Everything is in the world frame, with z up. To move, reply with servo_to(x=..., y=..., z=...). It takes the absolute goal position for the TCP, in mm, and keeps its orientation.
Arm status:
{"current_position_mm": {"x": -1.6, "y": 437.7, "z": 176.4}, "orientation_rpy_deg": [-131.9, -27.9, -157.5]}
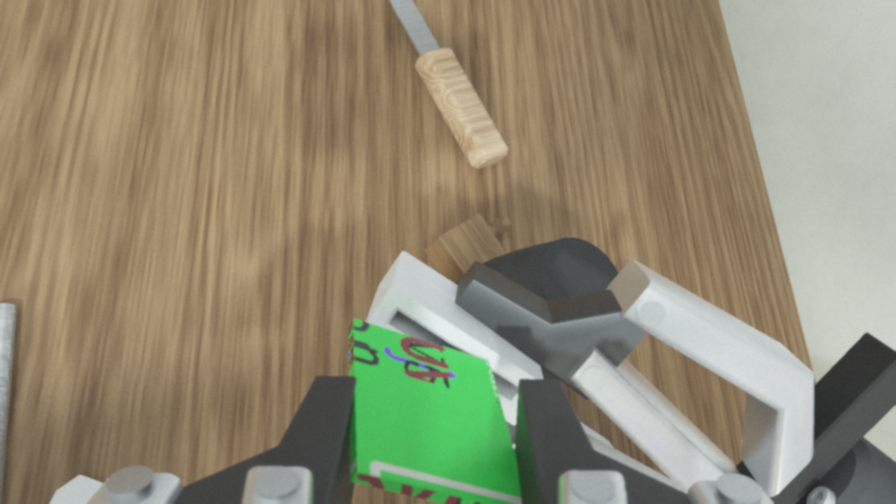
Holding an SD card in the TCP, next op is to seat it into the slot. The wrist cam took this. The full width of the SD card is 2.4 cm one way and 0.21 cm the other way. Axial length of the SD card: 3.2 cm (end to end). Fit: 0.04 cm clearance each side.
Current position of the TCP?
{"x": -1.6, "y": 437.7, "z": 176.4}
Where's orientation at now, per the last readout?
[-131.9, -27.9, -157.5]
